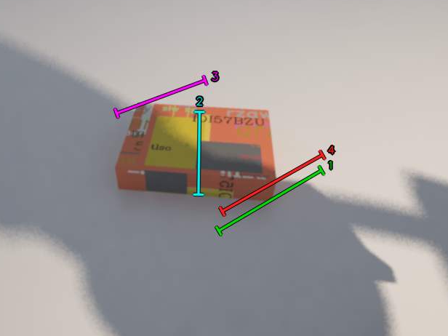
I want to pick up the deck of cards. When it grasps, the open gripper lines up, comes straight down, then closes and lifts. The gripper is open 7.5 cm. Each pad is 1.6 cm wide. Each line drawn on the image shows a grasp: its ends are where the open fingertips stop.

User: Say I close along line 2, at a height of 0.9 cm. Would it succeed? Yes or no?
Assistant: Yes
